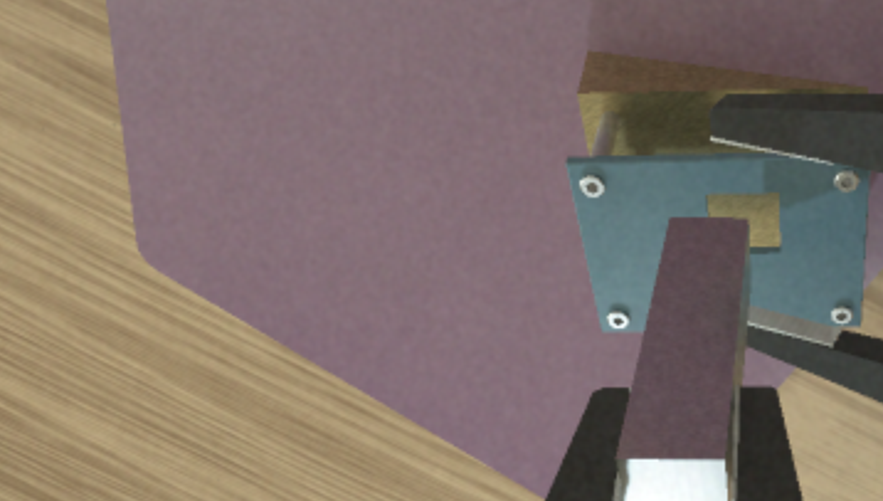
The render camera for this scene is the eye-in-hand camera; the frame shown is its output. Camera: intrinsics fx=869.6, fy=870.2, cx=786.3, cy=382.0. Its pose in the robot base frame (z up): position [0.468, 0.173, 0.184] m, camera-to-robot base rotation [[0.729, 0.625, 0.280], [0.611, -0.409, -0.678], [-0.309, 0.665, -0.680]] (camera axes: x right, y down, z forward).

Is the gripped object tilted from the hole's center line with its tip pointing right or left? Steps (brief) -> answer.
Tip at (711, 250)
50 mm back along its center line: (688, 407)
If it were straight, that would be at (698, 412)
The difference has a component of 10.7 px left
At about 5.54 px/mm, that's 10.7 / 5.54 = 1.9 mm
Its tail end leans asin(1.9 / 50) = 2° that way, so its tip points right
=> right
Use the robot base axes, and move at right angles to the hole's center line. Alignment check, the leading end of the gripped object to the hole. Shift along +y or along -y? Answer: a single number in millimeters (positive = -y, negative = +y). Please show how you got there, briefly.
Move right ≈ 7.2 mm, along [0.78, 0.53, -0.32]
Move to the far side ≈ 5.2 mm, along [0.57, -0.82, 0.04]
y: 7.2 × 0.53 + 5.2 × -0.82 = -0.4 mm
=> +0.4
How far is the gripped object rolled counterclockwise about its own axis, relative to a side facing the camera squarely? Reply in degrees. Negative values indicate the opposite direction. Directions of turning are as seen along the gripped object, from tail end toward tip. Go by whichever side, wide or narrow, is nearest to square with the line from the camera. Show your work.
Across its tip, its midline runs from (673, 250) to (750, 251)
Square to the camera, that would run from (673, 244) to (749, 257)
So it's rolled about 11° counterclockwise
=> +11
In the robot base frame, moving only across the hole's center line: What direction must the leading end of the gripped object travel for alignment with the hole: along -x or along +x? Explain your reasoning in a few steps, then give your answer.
Move right ≈ 7.2 mm, along [0.78, 0.53, -0.32]
Move to the far side ≈ 5.2 mm, along [0.57, -0.82, 0.04]
x: 7.2 × 0.78 + 5.2 × 0.57 = 8.6 mm
=> +x
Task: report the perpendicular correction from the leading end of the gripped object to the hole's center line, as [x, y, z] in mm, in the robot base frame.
[8.6, -0.4, -2.1]
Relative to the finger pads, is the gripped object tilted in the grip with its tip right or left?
right
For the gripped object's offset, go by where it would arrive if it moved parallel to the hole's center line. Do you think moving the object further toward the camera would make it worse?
Yes
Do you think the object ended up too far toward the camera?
Yes
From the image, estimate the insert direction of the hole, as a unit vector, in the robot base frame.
[-0.25, -0.21, -0.95]
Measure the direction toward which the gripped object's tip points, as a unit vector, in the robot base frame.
[-0.20, -0.21, -0.96]
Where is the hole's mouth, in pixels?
(744, 224)
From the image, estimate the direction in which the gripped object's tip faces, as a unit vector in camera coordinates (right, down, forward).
[0.02, -0.68, 0.73]
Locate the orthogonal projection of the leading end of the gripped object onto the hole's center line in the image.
(742, 271)
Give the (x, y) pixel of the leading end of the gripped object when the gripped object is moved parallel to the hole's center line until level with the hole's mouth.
(715, 204)
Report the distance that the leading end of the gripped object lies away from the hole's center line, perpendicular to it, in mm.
8.9 mm
